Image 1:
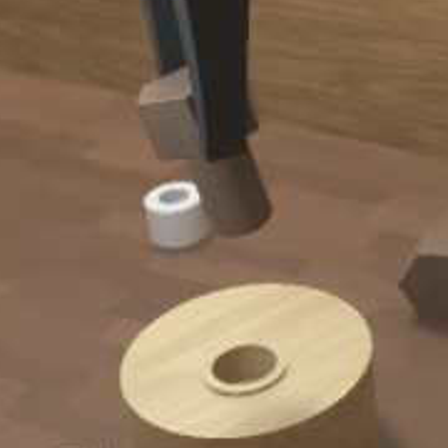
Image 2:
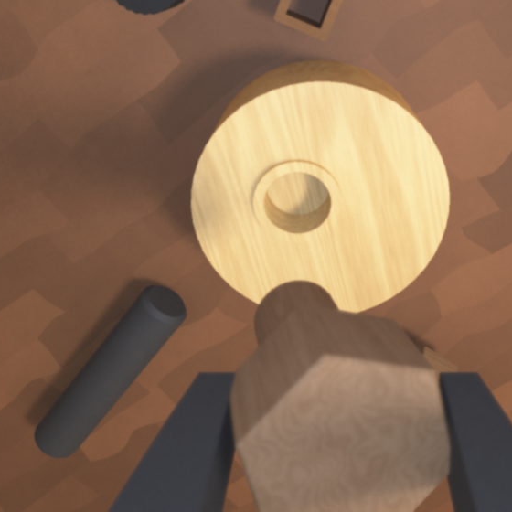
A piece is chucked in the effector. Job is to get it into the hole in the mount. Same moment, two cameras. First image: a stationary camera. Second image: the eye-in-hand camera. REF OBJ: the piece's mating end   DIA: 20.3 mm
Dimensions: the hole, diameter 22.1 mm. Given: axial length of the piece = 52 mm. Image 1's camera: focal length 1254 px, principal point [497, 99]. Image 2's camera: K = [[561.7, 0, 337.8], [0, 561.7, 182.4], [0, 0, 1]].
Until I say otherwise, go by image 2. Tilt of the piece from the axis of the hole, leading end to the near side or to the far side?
Far side

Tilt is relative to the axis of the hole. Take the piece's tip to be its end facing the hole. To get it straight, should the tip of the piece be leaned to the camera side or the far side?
Lean it 10° to the camera side.

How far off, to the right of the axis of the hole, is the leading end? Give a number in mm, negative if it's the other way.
0

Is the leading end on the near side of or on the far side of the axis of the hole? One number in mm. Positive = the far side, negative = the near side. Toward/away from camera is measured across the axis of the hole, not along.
+6

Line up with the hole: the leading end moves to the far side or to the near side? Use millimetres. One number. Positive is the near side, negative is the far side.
+6

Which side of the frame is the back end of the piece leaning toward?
Right

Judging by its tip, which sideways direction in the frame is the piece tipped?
Left
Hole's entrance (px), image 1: [244, 364]
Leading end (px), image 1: [245, 225]
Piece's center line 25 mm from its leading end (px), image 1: [218, 156]
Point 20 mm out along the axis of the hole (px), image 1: [237, 315]
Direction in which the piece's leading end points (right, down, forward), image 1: [0.27, 0.90, 0.33]
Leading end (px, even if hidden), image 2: [294, 316]
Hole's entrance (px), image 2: [297, 203]
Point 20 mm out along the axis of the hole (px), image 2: [296, 231]
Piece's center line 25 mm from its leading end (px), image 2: [316, 369]
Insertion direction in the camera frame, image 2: [-0.05, -0.37, 0.93]
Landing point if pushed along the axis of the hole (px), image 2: [298, 221]
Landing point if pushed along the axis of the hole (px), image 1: [262, 358]

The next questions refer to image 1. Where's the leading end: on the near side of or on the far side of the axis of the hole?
Far side

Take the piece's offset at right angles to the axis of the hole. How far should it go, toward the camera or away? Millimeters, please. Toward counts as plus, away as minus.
+1 mm
